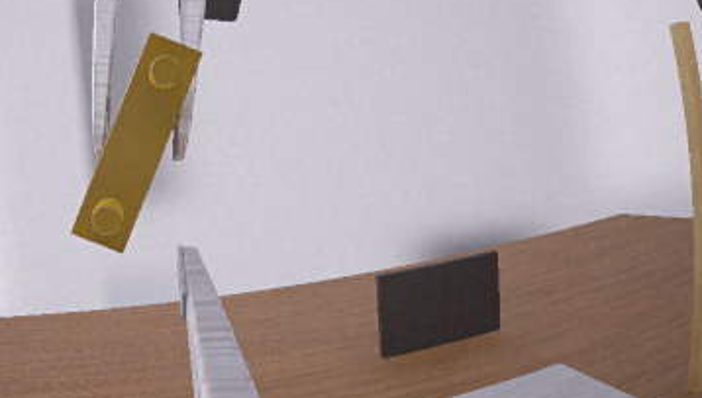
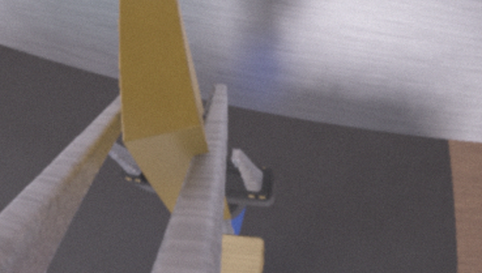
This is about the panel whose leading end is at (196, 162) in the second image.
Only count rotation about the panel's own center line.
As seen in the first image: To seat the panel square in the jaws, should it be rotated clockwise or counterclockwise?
counterclockwise

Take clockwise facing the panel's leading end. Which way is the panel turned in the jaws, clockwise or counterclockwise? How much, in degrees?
18° clockwise

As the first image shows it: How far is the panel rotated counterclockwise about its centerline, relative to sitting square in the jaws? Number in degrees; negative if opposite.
-18

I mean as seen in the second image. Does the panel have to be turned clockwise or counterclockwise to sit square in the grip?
clockwise
